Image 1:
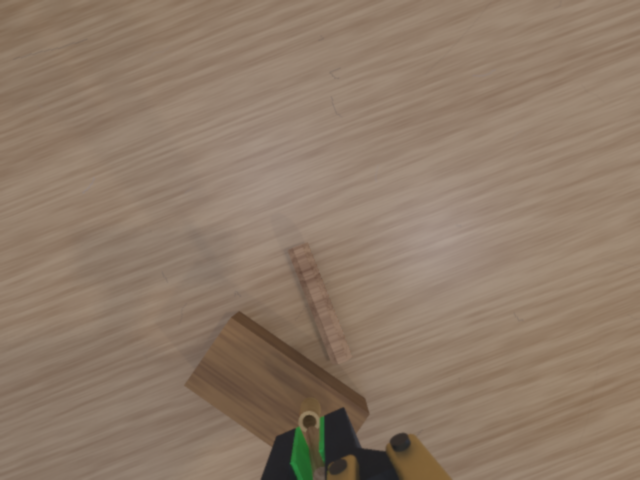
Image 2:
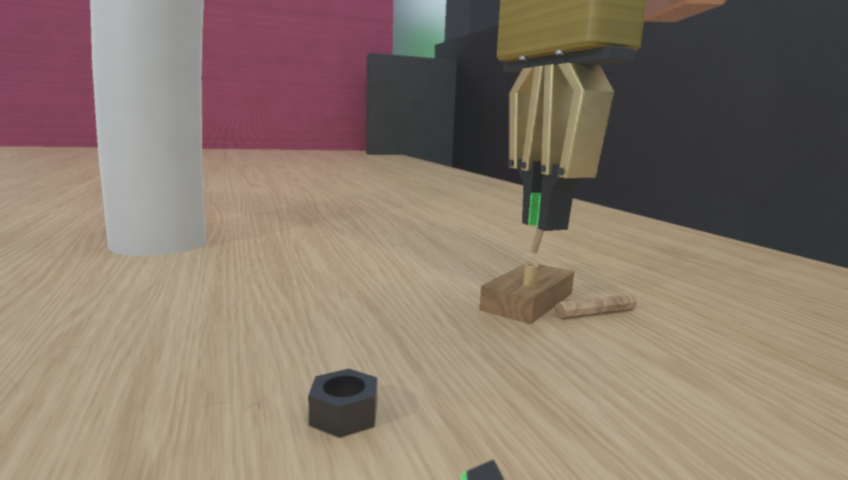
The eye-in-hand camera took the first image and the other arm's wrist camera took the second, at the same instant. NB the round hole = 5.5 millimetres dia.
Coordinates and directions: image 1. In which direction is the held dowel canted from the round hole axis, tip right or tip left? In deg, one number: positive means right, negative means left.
-5
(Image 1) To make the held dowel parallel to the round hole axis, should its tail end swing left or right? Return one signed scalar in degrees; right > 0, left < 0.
-5
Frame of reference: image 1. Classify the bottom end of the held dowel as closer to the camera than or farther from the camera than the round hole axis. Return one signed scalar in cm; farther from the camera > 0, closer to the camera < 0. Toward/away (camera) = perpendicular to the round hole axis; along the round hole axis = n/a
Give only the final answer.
0.0
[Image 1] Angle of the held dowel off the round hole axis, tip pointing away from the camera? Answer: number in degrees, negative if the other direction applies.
+11
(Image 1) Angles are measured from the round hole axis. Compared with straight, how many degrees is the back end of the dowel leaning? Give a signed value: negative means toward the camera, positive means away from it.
-11°
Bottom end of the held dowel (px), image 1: (312, 433)
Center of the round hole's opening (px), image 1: (309, 422)
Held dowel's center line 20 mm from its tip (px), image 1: (316, 452)
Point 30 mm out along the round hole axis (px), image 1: (305, 467)
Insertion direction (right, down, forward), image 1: [0.01, 0.02, 1.00]
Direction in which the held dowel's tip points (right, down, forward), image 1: [-0.09, 0.21, 0.97]
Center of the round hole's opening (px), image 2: (531, 264)
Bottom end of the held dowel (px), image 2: (533, 251)
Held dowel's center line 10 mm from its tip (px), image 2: (538, 237)
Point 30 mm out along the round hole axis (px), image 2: (535, 218)
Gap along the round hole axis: 0.9 cm
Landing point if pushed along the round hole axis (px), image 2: (532, 265)
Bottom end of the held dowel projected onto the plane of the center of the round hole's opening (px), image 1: (313, 421)
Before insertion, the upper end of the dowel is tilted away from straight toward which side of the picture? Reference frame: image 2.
Right
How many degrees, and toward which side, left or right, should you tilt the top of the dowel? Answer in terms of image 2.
12 degrees, left
